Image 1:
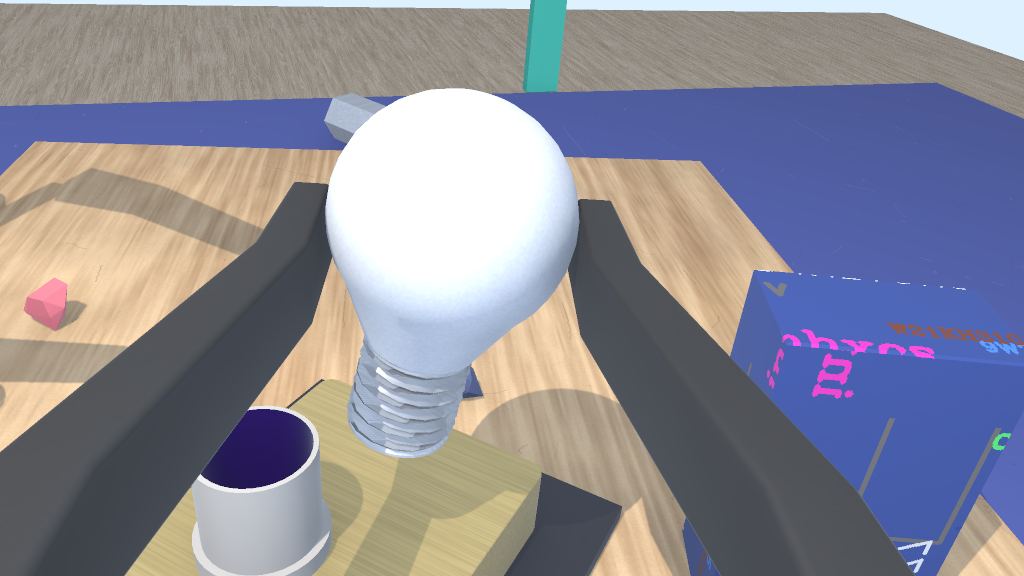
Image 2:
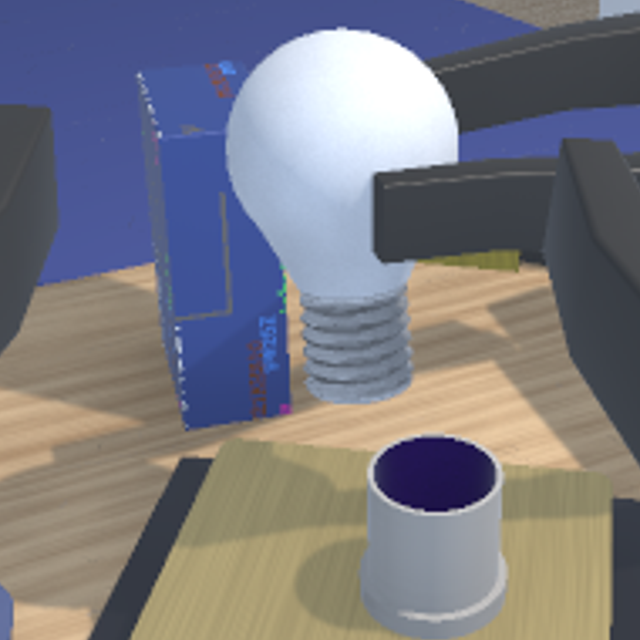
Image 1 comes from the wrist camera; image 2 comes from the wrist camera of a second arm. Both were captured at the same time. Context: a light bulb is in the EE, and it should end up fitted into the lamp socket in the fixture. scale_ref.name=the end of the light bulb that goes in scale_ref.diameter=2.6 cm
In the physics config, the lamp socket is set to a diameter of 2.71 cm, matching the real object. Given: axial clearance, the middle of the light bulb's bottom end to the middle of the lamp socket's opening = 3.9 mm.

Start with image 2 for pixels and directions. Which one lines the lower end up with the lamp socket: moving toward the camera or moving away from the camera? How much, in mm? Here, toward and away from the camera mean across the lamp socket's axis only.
Toward, 29.0 mm
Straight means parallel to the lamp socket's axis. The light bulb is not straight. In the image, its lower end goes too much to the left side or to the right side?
right
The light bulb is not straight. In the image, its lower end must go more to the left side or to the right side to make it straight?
left
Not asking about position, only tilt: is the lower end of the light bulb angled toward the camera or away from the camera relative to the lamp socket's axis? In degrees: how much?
Toward, 10.2 degrees
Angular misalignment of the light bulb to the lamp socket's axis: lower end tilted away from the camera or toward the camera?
Toward
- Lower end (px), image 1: (398, 422)
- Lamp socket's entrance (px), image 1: (254, 446)
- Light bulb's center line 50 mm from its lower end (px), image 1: (445, 246)
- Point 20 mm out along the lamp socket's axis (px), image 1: (247, 378)
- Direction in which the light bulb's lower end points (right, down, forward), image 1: [-0.27, 0.83, 0.49]
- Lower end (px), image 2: (360, 384)
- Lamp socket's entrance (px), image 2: (435, 472)
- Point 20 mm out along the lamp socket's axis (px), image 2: (436, 395)
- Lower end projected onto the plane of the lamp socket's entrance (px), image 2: (360, 398)
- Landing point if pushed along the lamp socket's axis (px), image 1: (398, 434)
